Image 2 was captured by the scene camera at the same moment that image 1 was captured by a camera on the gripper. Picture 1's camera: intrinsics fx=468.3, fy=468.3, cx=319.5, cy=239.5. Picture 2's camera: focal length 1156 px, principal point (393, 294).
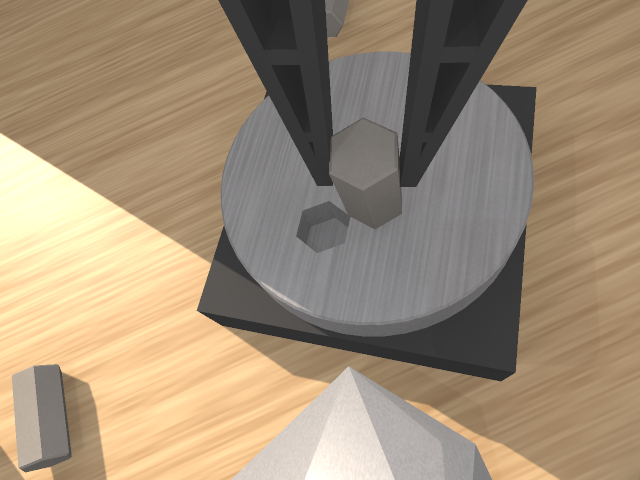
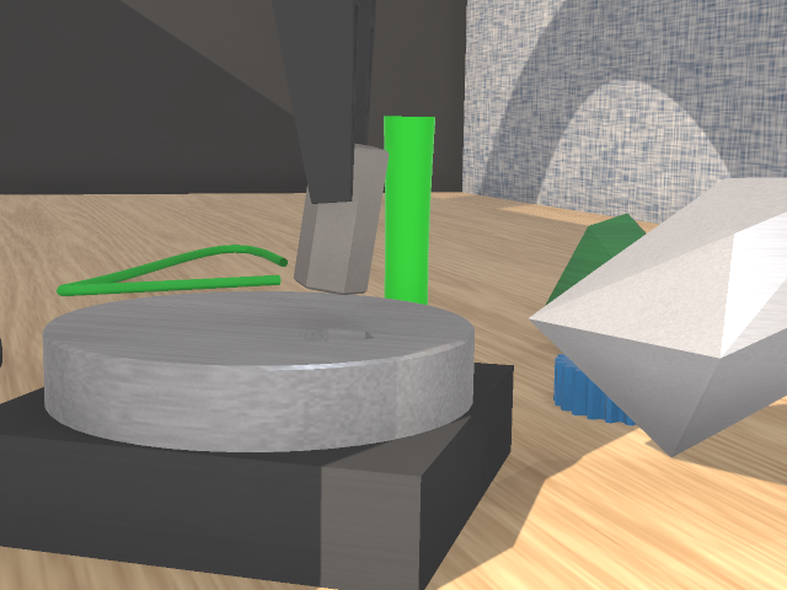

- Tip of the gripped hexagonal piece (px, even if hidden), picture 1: (375, 200)
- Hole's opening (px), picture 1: (323, 226)
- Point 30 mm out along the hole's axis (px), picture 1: (304, 180)
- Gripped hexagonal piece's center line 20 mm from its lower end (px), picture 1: (368, 176)
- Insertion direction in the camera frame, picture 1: [0.17, 0.38, 0.91]
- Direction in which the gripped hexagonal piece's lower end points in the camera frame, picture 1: [0.19, 0.24, 0.95]
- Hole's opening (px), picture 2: (335, 335)
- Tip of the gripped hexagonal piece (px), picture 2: (329, 287)
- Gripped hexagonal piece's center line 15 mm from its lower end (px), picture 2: (339, 227)
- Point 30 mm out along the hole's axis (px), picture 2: (337, 205)
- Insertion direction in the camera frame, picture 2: [-0.02, 0.99, 0.15]
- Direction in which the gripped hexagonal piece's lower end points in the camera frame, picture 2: [-0.16, 0.97, 0.18]
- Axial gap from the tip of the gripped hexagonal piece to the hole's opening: 9 mm
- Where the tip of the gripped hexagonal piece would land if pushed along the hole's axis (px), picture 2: (329, 321)
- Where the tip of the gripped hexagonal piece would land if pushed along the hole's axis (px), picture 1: (376, 213)
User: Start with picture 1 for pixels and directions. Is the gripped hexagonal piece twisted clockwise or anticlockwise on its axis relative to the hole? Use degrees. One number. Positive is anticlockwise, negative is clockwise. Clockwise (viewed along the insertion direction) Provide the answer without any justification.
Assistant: 10
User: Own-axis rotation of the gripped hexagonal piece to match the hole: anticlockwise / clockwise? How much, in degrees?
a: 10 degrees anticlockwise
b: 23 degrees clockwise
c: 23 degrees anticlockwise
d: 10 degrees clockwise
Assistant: d
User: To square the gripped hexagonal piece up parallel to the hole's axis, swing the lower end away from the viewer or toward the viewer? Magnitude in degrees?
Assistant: 8 degrees toward
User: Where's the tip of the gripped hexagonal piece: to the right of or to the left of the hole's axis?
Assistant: Right
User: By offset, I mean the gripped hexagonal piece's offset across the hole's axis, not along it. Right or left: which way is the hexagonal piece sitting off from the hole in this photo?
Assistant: right
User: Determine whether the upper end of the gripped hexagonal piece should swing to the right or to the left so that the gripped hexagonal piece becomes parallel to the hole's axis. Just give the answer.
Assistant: Right
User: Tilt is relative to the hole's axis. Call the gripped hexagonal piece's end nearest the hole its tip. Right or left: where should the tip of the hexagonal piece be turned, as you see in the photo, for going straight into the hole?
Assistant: left
